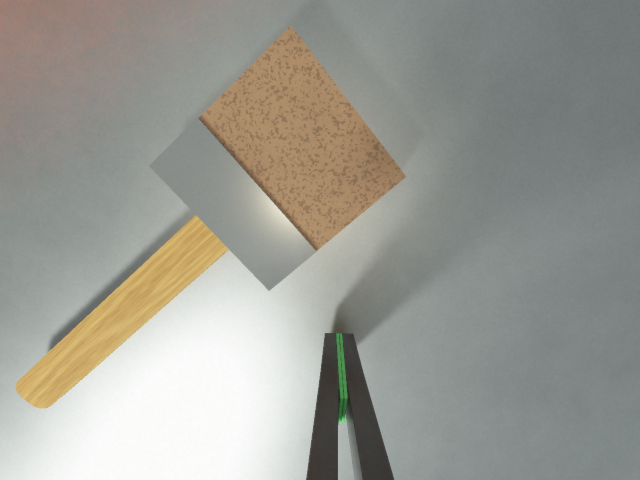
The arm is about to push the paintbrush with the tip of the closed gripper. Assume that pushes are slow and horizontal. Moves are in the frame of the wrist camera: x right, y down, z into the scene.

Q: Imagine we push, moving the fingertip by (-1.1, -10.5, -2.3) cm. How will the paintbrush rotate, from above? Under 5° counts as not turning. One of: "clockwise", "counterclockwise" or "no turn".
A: counterclockwise

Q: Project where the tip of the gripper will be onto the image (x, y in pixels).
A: (312, 95)

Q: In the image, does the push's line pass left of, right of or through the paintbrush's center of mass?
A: Right of it
